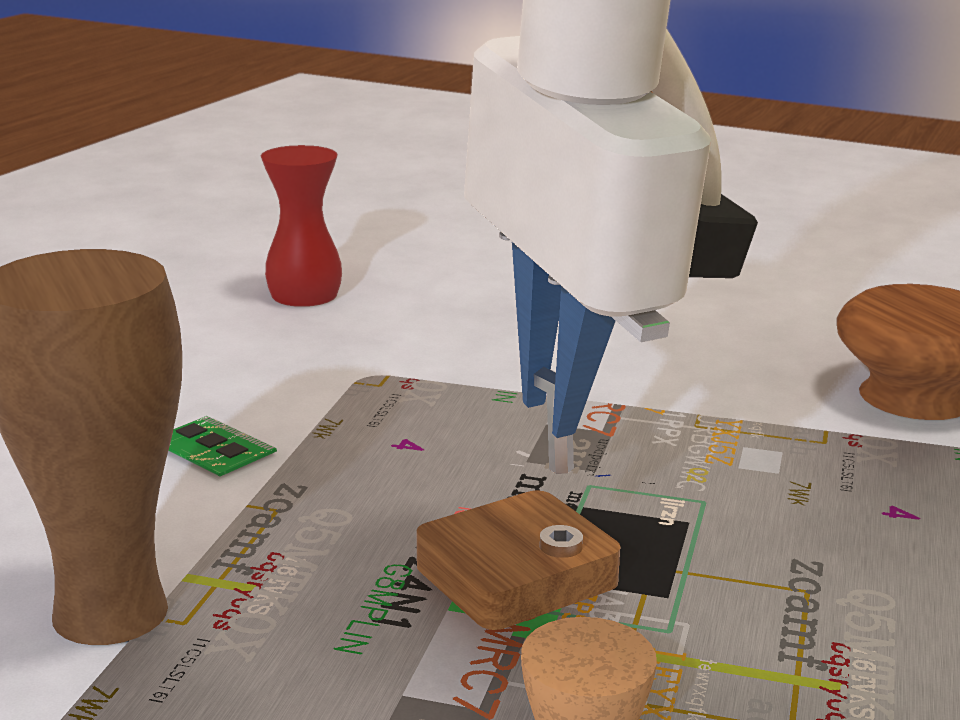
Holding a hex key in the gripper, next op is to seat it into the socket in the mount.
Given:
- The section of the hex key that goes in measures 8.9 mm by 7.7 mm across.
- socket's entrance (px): [561, 535]
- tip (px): [561, 470]
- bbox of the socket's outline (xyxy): [549, 530, 573, 541]
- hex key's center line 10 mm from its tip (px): [560, 444]
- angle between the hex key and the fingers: 14.9°
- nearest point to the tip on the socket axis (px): [564, 472]
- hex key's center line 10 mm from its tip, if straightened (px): [562, 445]
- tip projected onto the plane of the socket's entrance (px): [559, 533]
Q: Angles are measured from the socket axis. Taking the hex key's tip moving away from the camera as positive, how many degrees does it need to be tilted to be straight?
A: 5.8°
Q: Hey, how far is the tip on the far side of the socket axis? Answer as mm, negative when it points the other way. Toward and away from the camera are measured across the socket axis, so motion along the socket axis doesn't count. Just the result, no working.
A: 2
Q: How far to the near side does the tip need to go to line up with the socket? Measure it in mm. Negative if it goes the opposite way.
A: 2
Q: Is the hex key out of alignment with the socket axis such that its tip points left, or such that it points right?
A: right
